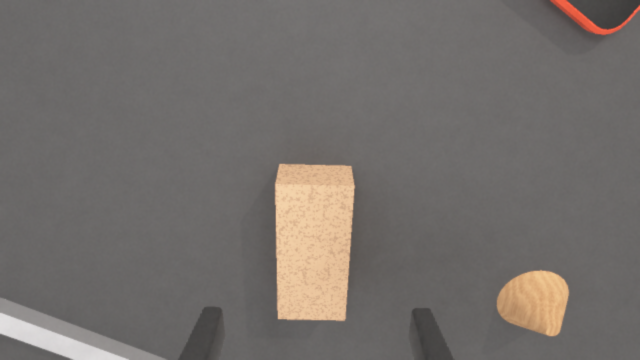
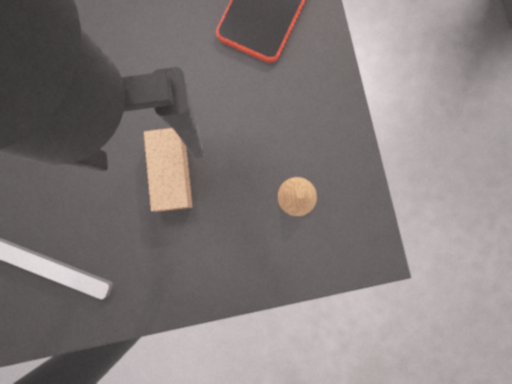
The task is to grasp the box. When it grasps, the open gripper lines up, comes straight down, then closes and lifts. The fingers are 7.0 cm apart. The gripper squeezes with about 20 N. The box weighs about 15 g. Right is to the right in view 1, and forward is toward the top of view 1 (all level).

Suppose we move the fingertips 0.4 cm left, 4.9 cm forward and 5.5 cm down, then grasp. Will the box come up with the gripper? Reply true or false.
false
